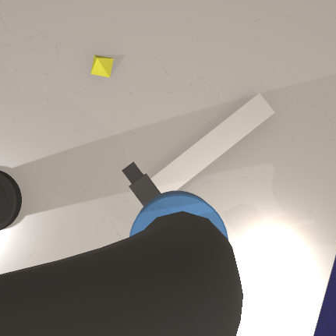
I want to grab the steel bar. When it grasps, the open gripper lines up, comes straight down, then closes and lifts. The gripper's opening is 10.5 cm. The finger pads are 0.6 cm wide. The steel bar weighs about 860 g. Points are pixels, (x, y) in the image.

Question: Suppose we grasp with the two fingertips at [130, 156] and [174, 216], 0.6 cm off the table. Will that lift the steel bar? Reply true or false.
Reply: false
